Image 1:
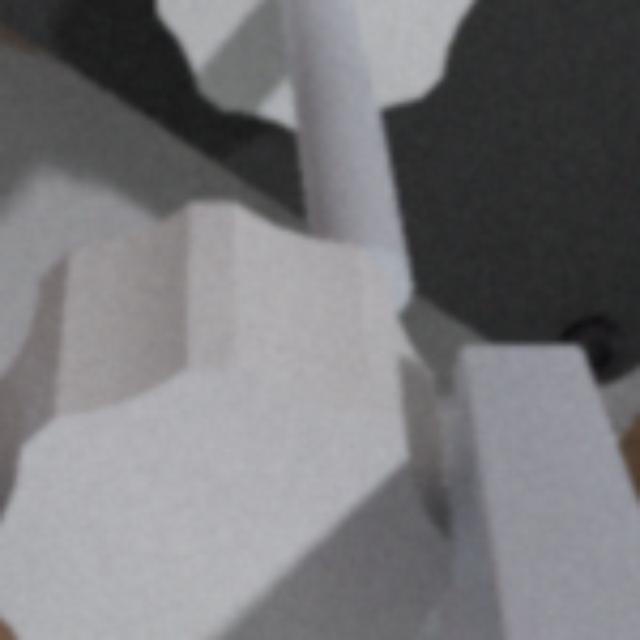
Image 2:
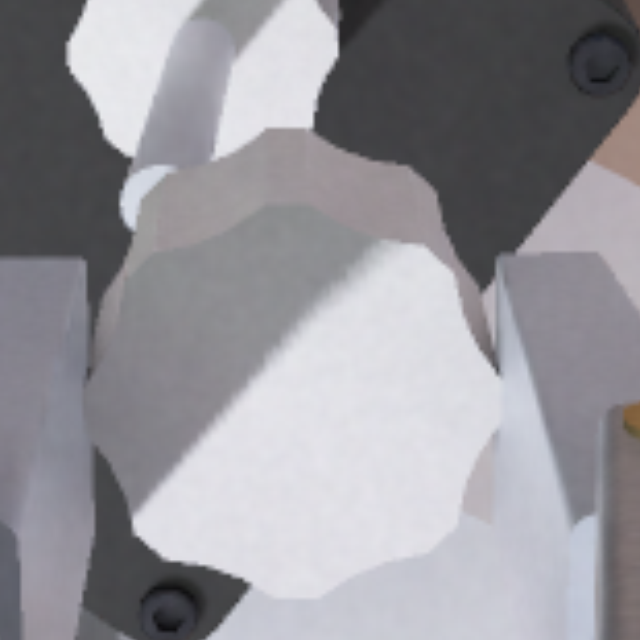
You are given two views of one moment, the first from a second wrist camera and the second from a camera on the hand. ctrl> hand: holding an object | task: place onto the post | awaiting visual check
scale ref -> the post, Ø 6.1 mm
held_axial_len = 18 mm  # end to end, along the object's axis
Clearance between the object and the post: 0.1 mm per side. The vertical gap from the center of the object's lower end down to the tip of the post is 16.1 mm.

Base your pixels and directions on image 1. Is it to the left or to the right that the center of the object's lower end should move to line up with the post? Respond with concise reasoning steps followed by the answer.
Leading end at (215, 392), post at (364, 287)
Gap along the axis ≈ 16.1 mm
Pushed straight on, it lands at (208, 259)
Its miss has a component of 152.0 px to the left
Scale that way ≈ 15.64 px/mm
Offset = 152.0 / 15.64 = 9.7 mm
So: Right

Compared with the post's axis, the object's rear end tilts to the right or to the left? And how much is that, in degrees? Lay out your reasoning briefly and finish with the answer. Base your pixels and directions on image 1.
Leading end at (215, 392)
10 mm back along its center line: (215, 489)
If it were straight, that would be at (221, 487)
The difference has a component of 5.8 px to the left
At about 18.0 px/mm, that's 5.8 / 18.0 = 0.3 mm
Its rear end leans asin(0.3 / 10) = 2° that way, so its leading end points to the right
So: Left, 2°

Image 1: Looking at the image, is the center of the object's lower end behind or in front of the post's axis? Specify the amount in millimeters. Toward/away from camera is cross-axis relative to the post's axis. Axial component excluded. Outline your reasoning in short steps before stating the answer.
Image 1: leading end at (215, 392), post at (364, 287)
Image 2: leading end at (291, 308), post at (161, 204)
Let g be the gap along the axis, d the offset away from image 1's camera, and s the offset to the right in image 1
s ≈ -9.7 mm
In image 1 it looks 4.6 mm out along the axis: 0.5 g + 0.87 d + 0.05 s = 4.6
In image 2 it looks 4.5 mm out along the axis: 0.31 g - 0.88 d + 0.35 s = 4.5
Solving: g = 16.0 mm, d = -3.3 mm
So: In front, 3.3 mm

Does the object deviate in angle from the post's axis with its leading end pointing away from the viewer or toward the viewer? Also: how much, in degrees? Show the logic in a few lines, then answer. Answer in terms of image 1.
If it were straight, the object would be seen about 32° from end-on
It's seen about 32° from end-on
Its rear end leans 32 - 32 = 0°
So: 0°
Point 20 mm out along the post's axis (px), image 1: (390, 457)
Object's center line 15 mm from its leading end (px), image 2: (292, 389)
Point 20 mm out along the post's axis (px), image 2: (136, 296)
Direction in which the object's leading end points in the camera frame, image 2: [0.01, -0.23, 0.97]
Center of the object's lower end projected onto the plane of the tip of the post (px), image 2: (297, 233)
